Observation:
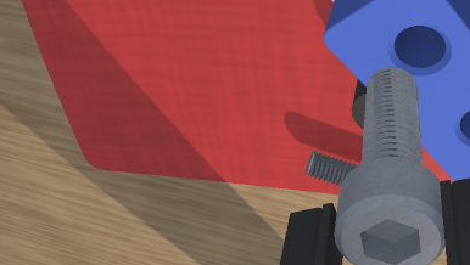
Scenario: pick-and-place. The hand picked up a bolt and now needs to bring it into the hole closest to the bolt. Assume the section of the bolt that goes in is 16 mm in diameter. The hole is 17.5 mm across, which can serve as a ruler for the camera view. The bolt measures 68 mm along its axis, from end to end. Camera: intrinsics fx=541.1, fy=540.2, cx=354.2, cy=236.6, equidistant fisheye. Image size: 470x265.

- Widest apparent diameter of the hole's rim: 52 px
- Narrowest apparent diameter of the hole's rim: 42 px
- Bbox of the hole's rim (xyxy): [393, 28, 445, 71]

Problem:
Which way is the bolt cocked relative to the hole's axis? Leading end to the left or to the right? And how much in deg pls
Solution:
3.6 degrees left

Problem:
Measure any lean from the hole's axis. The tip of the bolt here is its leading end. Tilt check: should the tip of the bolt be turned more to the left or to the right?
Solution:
right
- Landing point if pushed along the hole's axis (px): (396, 54)
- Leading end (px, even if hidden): (392, 87)
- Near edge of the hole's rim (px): (422, 28)
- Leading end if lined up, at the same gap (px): (417, 83)

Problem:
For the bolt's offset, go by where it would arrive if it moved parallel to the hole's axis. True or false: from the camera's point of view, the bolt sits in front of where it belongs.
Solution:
False

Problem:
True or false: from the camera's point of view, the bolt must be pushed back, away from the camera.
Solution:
False
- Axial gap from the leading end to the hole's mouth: 19 mm
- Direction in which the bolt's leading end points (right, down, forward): [0.06, -0.71, 0.70]

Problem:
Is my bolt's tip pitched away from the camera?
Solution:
Yes.

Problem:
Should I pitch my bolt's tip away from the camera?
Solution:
No.
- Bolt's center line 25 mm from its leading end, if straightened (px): (385, 141)
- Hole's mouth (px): (419, 50)
